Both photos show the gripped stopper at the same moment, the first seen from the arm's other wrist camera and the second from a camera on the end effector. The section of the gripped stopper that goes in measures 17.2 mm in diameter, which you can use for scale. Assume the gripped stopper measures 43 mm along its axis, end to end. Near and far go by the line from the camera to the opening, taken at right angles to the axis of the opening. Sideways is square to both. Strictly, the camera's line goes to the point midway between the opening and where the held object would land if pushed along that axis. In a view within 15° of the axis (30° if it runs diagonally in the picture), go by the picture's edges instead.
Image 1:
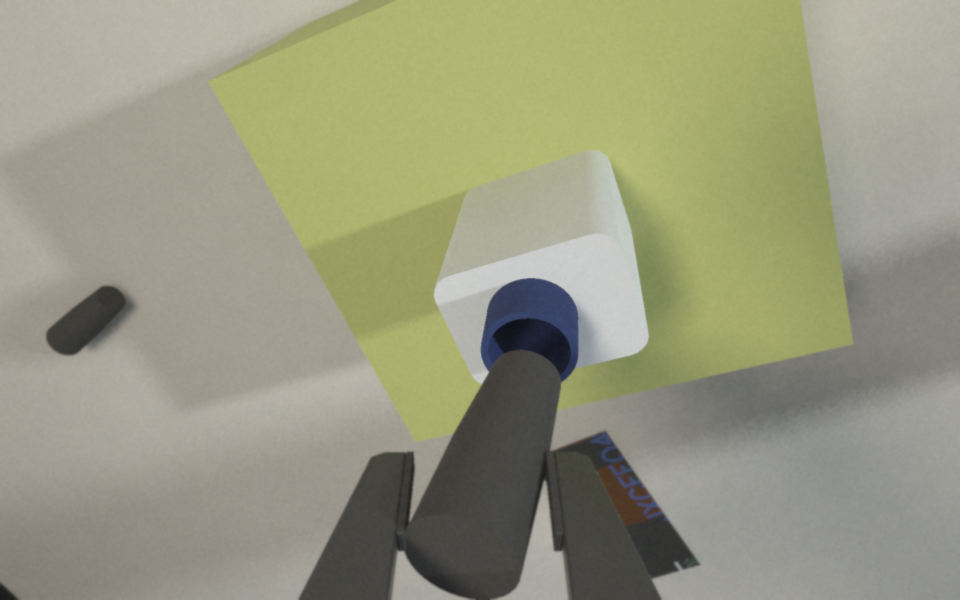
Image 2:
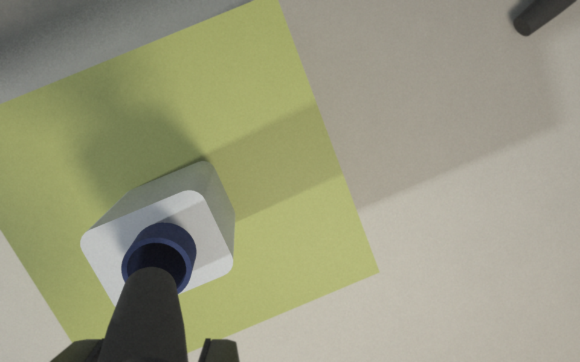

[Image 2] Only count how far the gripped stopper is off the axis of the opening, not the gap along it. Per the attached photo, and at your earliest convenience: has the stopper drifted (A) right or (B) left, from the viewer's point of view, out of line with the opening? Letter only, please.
A

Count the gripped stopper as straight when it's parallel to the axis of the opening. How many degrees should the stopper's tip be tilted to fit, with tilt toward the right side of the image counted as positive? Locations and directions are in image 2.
8°

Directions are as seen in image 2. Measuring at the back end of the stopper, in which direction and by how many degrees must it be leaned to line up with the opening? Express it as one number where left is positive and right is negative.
+8°

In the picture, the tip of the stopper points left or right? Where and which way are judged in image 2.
left

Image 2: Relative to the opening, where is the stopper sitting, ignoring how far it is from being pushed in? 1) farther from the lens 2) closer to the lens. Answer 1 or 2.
1

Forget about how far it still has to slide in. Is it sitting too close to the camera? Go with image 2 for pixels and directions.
No

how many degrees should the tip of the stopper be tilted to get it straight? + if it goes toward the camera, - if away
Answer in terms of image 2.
+4°

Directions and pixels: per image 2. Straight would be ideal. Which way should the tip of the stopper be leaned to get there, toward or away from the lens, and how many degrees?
Toward the lens, 4°
